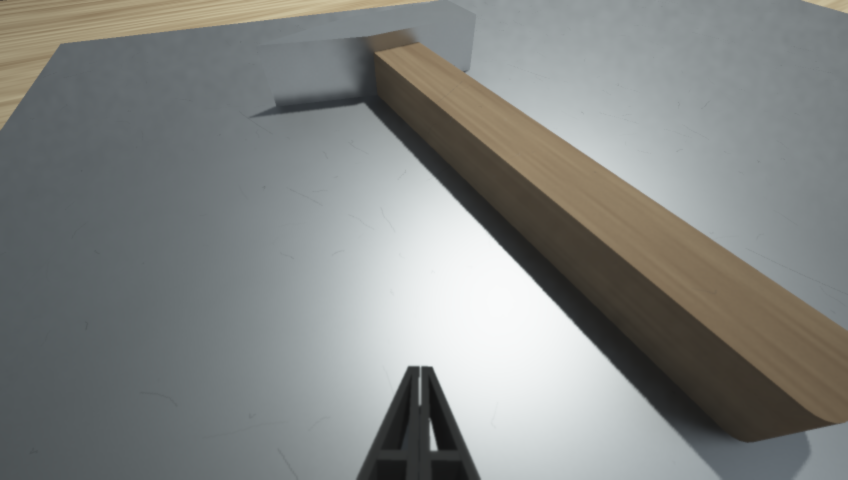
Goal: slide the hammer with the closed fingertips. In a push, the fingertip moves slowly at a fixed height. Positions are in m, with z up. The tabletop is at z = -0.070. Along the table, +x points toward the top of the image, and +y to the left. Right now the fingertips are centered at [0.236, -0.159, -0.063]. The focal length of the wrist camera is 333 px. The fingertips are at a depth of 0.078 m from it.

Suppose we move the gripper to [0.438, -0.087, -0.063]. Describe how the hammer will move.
It slides, and turns clockwise by about 50° (seen from above).

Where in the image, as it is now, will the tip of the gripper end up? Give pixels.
[305, 41]

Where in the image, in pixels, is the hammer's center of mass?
[400, 58]

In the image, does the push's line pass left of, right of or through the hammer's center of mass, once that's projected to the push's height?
Left of it

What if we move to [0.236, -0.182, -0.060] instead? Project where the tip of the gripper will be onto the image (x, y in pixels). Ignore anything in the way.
[519, 379]

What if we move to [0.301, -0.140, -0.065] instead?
[368, 196]

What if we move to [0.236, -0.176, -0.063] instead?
[490, 382]
